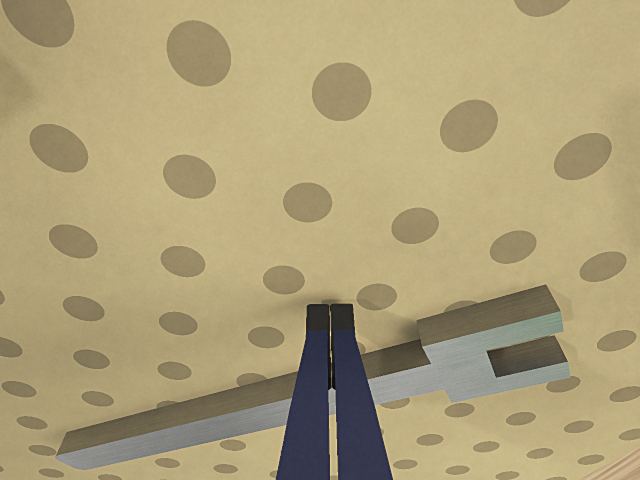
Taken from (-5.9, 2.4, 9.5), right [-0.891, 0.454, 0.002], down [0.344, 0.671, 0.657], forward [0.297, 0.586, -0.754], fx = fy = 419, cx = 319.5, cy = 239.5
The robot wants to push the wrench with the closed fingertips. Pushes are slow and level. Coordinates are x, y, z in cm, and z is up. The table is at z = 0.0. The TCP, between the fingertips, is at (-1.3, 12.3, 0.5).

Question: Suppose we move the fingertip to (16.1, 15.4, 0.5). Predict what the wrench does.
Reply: It slides along with almost no turn.

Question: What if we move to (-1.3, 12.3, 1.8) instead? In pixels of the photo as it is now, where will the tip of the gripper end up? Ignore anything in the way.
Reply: (330, 344)
